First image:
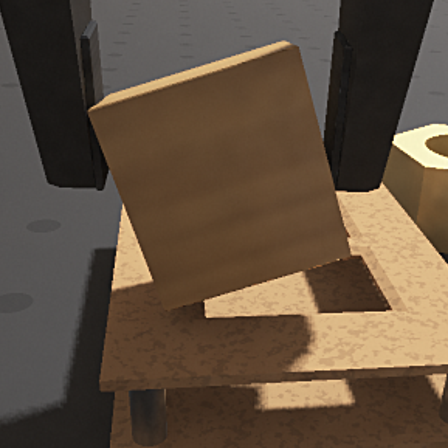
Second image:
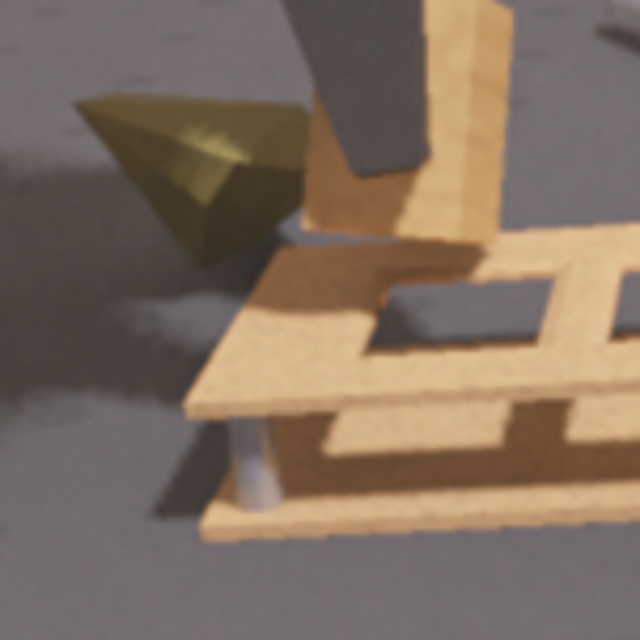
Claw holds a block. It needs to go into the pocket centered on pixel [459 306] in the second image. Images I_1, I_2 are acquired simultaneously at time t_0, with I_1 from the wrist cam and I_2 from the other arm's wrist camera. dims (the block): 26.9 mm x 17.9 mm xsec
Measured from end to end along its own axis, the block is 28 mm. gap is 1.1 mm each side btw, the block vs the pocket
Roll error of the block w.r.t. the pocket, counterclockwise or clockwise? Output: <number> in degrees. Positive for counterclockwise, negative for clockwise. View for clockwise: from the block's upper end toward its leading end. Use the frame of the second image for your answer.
-2.8
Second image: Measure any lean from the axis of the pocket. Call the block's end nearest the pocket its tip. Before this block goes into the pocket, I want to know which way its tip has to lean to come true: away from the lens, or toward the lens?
Away from the lens
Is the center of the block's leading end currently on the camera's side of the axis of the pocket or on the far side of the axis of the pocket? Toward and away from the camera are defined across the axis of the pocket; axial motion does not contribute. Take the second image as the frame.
Far side
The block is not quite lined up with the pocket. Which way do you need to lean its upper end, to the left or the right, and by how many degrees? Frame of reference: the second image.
To the left, 10.4°
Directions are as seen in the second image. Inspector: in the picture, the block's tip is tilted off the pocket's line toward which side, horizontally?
Left
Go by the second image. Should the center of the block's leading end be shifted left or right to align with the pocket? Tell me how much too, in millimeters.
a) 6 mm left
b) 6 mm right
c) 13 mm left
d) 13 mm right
b
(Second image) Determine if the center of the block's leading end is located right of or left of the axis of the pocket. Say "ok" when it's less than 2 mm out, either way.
Left
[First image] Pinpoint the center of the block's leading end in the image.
(255, 263)
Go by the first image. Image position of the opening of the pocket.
(291, 278)
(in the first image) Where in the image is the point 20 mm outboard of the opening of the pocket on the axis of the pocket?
(298, 160)
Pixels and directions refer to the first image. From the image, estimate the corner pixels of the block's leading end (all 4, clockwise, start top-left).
(173, 268), (331, 220), (352, 256), (165, 312)
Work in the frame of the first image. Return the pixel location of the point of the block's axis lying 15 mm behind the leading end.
(224, 167)
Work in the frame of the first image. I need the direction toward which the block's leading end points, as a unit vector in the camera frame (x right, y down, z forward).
[0.27, 0.87, 0.40]
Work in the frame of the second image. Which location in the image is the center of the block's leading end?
(402, 237)
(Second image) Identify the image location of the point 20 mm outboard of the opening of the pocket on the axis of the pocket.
(442, 136)
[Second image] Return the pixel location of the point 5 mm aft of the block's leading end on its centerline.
(405, 194)
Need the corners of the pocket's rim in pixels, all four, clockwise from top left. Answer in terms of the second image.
(390, 273), (558, 263), (536, 342), (353, 352)
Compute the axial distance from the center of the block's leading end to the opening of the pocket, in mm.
7
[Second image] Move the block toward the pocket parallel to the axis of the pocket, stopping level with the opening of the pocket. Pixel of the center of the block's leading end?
(408, 291)
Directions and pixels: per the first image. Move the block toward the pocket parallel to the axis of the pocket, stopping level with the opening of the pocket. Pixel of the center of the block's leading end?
(253, 301)
